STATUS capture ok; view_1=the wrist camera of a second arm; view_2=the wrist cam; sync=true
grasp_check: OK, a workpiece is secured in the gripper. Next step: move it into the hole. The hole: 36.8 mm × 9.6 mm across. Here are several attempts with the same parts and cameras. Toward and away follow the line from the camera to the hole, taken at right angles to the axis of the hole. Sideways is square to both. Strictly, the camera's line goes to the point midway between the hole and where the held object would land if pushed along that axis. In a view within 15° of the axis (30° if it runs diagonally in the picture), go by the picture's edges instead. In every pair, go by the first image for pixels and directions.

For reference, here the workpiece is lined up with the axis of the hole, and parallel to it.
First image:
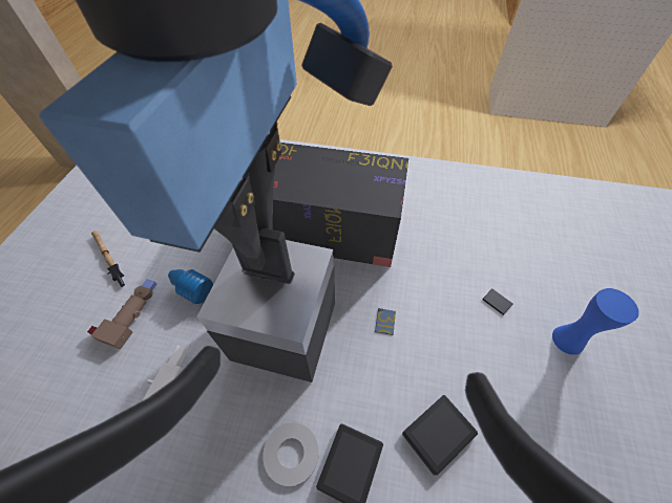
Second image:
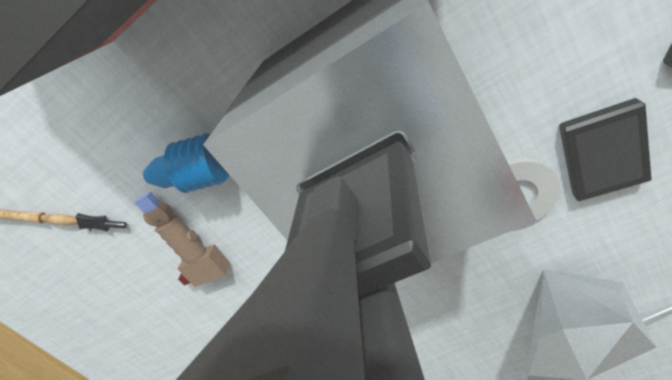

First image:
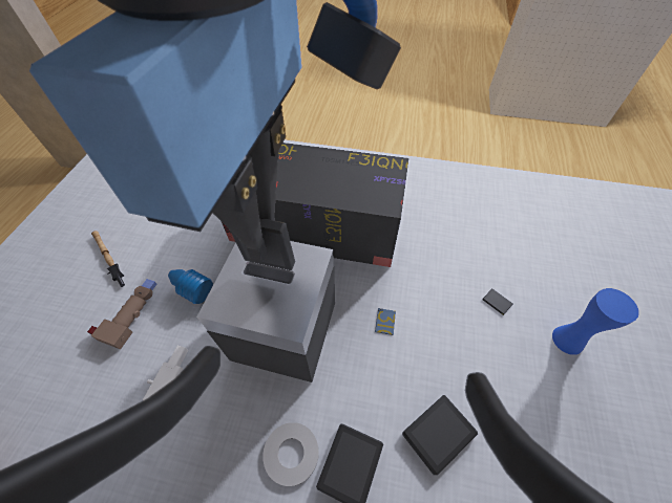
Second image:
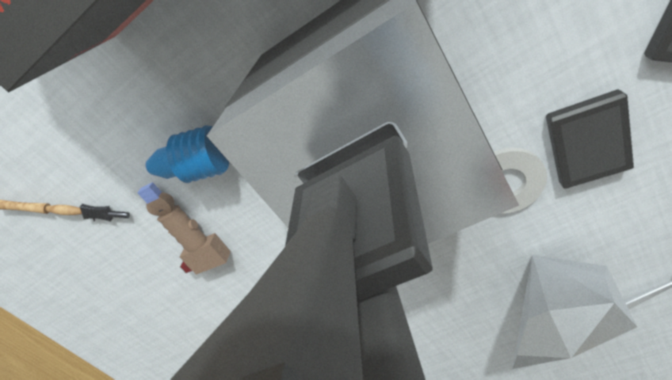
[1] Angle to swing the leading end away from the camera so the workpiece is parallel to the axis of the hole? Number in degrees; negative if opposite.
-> -3

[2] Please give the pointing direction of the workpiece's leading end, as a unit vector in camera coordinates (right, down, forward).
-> [0.03, 0.53, 0.85]

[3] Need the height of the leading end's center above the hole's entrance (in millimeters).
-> 11.9 mm

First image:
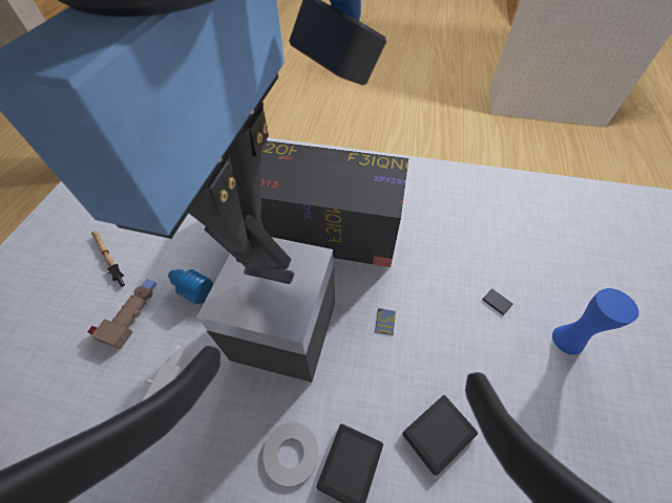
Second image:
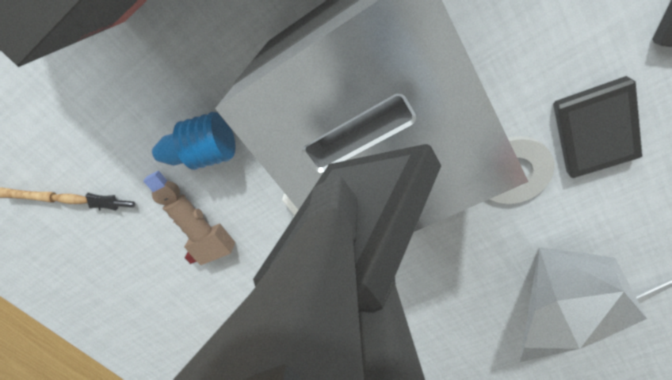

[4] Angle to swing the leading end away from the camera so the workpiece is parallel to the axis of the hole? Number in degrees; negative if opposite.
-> +15

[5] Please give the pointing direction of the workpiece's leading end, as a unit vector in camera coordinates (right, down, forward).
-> [0.45, 0.59, 0.67]

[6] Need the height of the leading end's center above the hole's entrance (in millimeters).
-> 18.1 mm

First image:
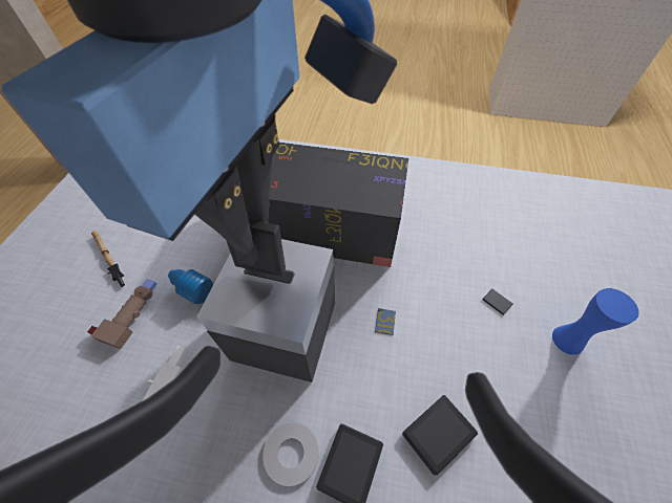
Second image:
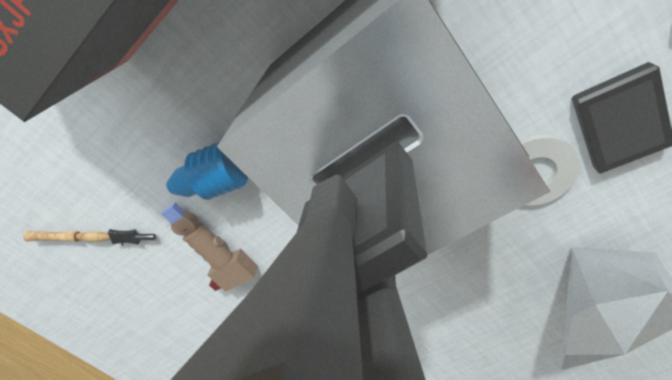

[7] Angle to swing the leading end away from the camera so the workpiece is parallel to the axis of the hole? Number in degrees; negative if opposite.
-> +2

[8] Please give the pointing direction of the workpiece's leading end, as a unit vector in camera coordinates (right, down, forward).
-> [-0.02, 0.62, 0.79]

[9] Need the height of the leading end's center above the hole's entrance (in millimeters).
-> 7.5 mm
